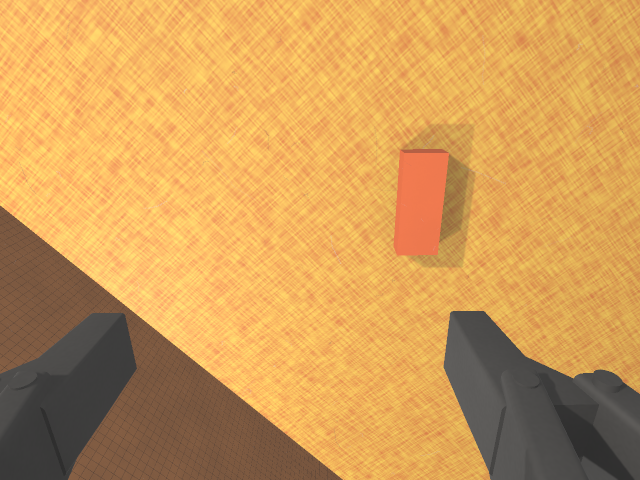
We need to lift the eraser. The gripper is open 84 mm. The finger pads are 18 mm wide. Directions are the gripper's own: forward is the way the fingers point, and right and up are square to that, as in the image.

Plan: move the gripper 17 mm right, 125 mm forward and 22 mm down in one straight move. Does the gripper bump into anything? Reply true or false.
true

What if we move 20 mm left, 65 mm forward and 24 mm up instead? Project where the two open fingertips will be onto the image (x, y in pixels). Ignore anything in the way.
[144, 193] and [355, 191]

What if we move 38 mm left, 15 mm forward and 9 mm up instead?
[21, 285] and [306, 283]

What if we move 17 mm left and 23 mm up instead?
[44, 264] and [385, 262]

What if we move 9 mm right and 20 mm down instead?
[174, 399] and [470, 398]

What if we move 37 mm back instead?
[39, 465] and [506, 465]

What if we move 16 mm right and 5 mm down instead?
[194, 356] and [506, 355]
